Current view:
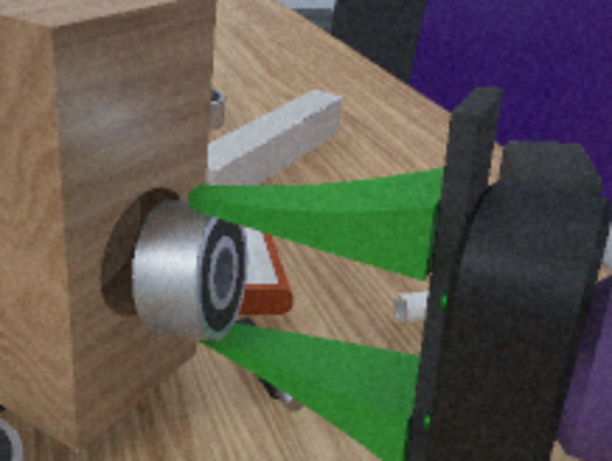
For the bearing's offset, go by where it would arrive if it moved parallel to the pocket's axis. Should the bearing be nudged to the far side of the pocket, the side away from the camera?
No
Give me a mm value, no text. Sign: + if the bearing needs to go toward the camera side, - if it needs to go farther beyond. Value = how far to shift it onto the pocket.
4
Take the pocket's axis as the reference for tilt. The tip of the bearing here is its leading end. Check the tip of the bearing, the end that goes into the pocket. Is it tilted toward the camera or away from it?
Toward the camera
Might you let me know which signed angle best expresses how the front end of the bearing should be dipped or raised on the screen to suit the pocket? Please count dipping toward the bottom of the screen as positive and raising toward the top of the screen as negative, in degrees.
-16°
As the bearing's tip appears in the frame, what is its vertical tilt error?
Tip tilted down
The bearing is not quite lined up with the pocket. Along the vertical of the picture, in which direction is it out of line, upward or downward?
Downward
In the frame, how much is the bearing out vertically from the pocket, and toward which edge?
2 mm, toward the bottom edge
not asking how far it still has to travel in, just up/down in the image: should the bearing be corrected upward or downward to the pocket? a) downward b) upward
b
